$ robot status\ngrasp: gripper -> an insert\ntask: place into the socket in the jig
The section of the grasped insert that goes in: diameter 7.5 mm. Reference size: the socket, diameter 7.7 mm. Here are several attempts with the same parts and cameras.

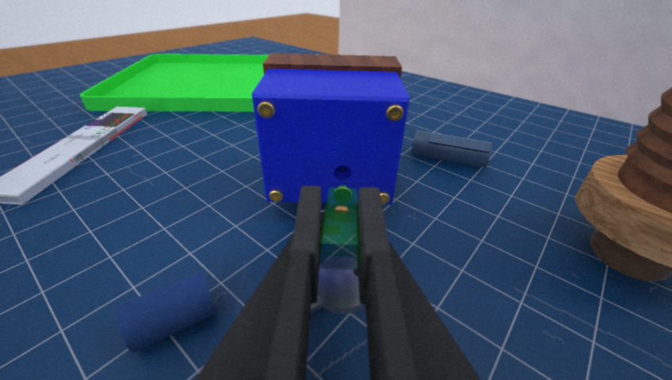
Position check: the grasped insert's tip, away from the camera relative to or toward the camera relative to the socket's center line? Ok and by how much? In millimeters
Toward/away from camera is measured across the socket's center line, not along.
0.0 mm
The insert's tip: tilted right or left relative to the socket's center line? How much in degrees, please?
Right, 3 degrees
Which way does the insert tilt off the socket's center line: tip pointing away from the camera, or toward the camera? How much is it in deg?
0 degrees
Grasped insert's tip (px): (343, 188)
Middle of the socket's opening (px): (342, 172)
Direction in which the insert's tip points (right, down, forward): [0.05, -0.59, 0.81]

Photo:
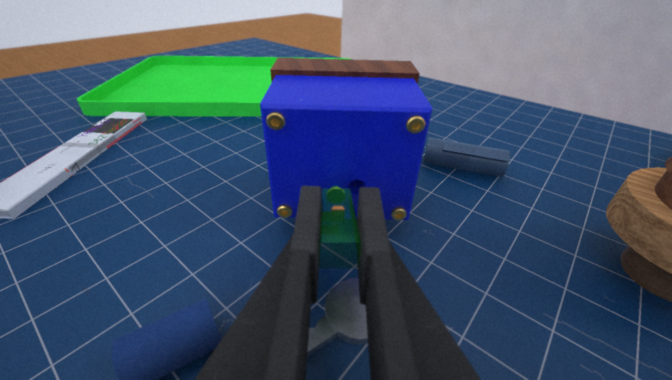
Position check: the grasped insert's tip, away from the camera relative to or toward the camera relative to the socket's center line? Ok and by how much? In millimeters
Away, 0.4 mm
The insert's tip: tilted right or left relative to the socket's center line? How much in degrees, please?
Left, 3 degrees
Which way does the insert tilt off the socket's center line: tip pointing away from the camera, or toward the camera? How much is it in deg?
Away, 1 degree
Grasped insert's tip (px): (335, 189)
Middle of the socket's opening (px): (356, 187)
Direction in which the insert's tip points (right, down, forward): [-0.04, -0.57, 0.82]

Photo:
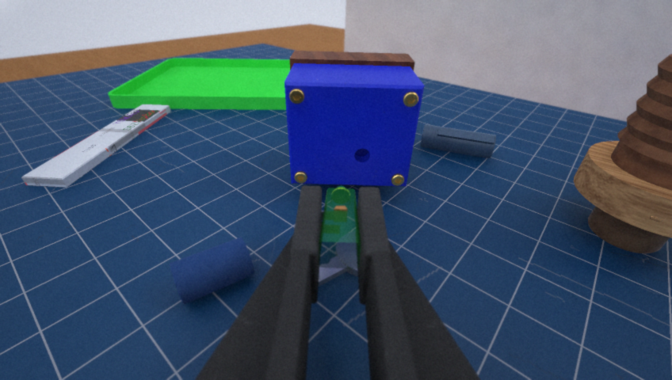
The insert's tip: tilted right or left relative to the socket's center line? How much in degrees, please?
Right, 1 degree
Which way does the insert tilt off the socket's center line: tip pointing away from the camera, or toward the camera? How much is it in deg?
0 degrees
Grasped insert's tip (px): (341, 189)
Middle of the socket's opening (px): (362, 155)
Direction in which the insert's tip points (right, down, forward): [0.03, -0.57, 0.82]
